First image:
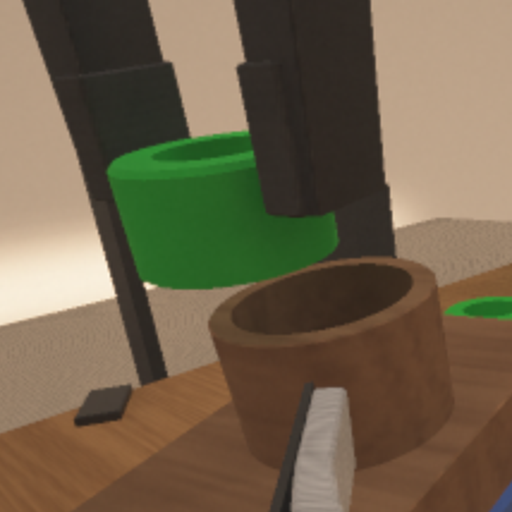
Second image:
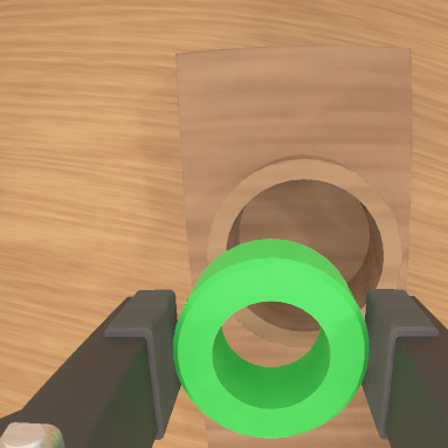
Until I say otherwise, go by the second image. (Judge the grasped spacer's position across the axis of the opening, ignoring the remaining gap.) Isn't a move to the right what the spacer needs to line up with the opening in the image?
Yes
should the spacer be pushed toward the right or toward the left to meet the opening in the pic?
toward the right
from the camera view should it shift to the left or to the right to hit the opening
to the right
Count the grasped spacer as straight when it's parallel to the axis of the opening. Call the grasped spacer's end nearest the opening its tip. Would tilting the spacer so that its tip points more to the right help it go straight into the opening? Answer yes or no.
yes
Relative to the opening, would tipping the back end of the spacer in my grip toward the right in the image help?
No
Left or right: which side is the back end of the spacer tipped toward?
Right
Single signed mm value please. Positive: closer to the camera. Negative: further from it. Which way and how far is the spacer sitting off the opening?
-12
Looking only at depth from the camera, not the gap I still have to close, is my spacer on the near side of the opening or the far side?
It's on the far side.
